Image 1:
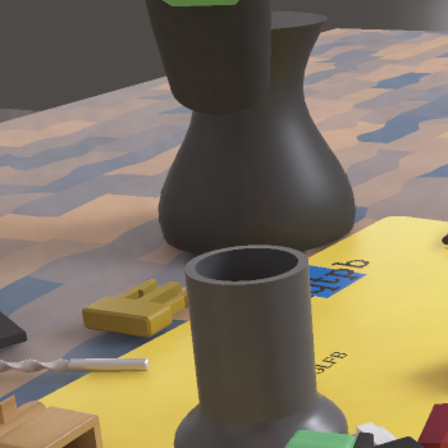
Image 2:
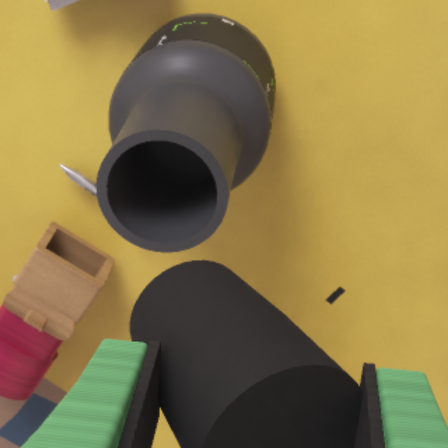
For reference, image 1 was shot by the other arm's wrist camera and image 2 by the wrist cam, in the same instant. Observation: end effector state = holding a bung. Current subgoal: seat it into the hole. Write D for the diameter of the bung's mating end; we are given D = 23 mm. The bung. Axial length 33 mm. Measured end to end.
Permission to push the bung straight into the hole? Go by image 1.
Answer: Not yet. Swing the bung's rear end 30 deg away from the camera, pivoting on its leading end. Shift the bung 0.2 cm right and 1.1 cm away from the camera. Then push it straight in.
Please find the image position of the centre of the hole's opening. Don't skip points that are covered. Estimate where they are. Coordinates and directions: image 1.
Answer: [246, 263]
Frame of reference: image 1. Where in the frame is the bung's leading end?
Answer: [220, 81]
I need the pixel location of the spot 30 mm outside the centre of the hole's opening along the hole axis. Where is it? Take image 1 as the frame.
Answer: [235, 134]
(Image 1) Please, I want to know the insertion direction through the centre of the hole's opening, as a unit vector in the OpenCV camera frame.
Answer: [0.02, 0.93, 0.37]
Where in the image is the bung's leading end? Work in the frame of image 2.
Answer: [188, 315]
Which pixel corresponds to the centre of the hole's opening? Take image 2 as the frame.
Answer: [161, 193]
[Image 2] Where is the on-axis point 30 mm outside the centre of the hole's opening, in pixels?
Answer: [134, 261]
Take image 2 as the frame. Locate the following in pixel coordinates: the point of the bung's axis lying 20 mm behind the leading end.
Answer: [242, 387]
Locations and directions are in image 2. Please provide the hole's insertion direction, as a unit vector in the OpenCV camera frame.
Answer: [0.15, -0.46, 0.87]
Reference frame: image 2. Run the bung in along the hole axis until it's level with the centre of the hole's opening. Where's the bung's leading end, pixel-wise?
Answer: [215, 204]
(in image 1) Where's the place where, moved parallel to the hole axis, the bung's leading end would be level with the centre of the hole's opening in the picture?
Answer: [238, 280]
